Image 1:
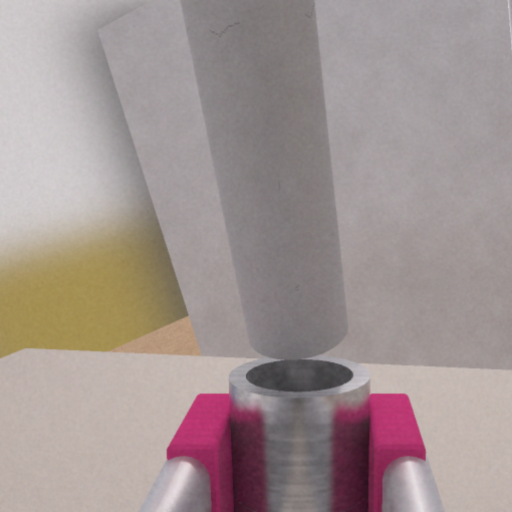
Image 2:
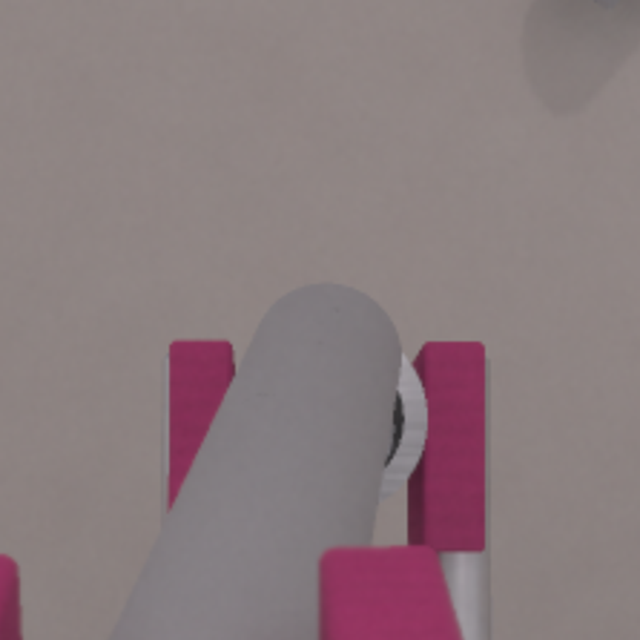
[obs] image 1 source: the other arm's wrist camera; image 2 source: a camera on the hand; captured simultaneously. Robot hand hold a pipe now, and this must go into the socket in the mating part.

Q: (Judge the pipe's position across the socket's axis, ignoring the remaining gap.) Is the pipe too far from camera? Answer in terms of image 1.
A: Yes
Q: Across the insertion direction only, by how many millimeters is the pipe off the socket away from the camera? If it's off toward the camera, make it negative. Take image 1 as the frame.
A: +6.3 mm
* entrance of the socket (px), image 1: [299, 374]
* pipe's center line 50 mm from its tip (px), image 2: [283, 494]
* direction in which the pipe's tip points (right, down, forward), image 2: [0.12, -0.27, 0.96]
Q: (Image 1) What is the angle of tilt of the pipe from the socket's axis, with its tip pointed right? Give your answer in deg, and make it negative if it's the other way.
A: 7
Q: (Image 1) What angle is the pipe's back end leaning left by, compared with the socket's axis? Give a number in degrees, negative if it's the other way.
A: 7
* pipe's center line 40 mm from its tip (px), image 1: [258, 69]
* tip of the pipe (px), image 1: [298, 330]
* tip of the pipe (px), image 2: [326, 356]
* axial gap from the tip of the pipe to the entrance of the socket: 5.4 mm
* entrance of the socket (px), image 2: [329, 418]
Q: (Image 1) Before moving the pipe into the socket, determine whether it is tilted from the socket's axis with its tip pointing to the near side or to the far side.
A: far side
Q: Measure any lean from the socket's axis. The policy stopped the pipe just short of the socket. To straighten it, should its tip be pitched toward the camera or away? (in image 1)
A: Its tip should be pitched toward the camera.
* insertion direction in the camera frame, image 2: [0.01, 0.06, 1.00]
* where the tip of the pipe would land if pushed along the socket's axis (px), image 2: [325, 361]
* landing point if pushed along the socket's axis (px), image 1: [298, 362]
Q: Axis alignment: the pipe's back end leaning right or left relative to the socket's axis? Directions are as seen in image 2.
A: left
